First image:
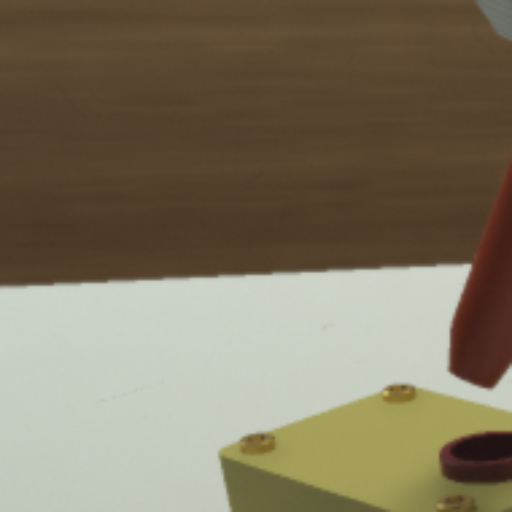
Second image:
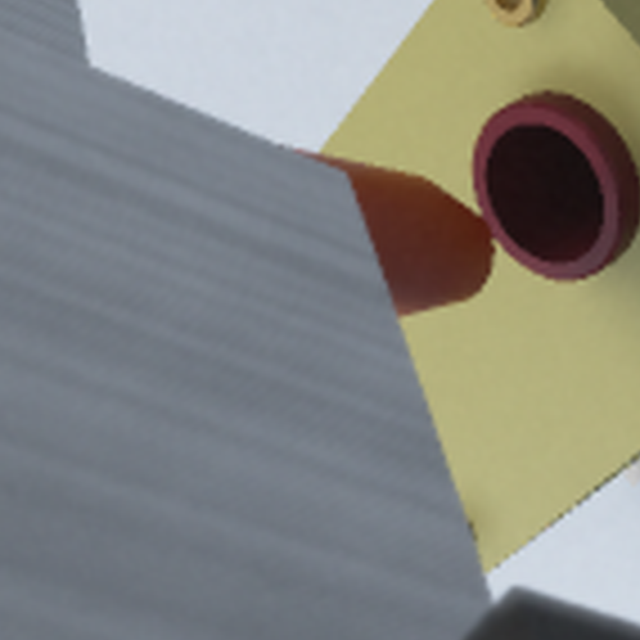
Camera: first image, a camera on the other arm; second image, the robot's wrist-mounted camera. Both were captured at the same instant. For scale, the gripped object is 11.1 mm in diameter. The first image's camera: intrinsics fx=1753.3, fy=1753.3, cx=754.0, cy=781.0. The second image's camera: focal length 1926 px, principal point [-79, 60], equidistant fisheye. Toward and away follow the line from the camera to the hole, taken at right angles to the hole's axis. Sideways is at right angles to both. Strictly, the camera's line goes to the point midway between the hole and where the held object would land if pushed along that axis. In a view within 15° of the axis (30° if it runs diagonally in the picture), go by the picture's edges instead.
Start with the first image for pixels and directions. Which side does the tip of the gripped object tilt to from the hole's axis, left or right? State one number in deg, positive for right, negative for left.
-27
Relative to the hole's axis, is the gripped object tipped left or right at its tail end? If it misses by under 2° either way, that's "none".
right
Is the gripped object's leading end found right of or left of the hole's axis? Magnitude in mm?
1.5 mm left
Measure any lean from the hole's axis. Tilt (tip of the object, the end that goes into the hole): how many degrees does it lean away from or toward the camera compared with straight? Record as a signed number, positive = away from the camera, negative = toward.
-5°
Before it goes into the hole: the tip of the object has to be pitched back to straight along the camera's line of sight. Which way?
Away from the lens
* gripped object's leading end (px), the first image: [471, 378]
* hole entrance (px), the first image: [490, 447]
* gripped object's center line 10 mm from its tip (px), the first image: [494, 316]
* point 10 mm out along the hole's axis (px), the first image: [481, 383]
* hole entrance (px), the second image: [543, 193]
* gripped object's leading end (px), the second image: [460, 256]
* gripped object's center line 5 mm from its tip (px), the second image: [417, 248]
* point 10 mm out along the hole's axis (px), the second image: [470, 236]
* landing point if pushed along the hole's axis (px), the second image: [539, 210]
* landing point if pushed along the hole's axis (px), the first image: [480, 446]
